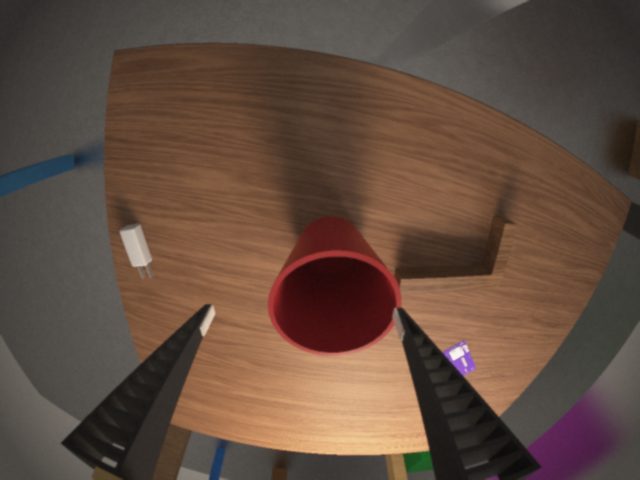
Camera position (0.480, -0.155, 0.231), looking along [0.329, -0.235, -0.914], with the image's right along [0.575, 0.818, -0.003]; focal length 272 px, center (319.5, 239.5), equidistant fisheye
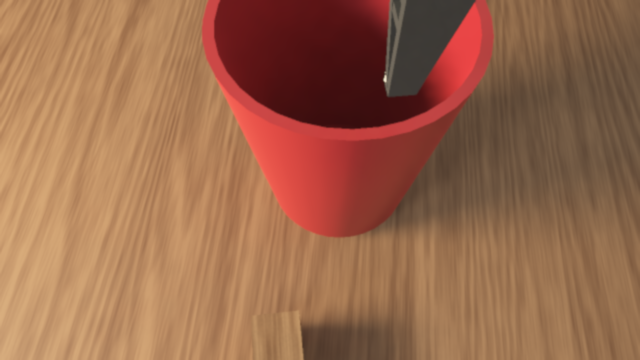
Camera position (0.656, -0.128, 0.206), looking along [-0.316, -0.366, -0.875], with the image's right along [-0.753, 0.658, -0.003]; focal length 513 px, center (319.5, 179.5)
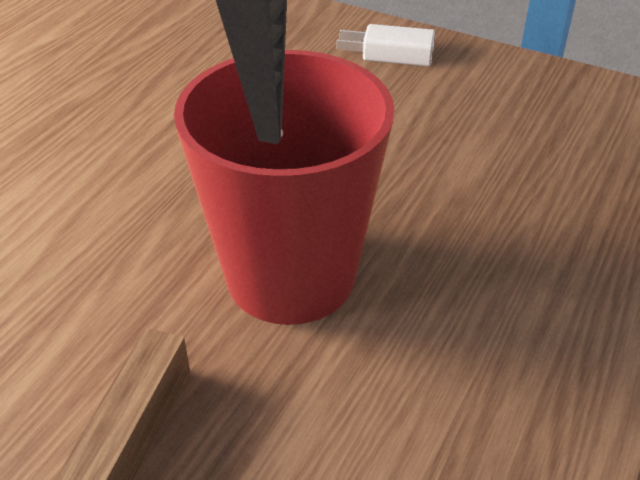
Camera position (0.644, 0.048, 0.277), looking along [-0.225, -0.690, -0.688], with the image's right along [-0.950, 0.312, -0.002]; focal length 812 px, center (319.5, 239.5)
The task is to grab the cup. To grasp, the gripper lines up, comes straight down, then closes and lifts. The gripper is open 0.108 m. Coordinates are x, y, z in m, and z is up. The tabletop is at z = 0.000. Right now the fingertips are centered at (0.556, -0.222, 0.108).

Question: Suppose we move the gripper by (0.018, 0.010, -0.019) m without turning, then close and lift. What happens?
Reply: It's held firmly, and lifts cleanly.

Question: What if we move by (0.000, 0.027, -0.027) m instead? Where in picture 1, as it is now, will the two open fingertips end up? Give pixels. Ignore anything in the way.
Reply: (254, 266) and (419, 267)

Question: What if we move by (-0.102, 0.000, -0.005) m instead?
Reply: (111, 178) and (288, 165)
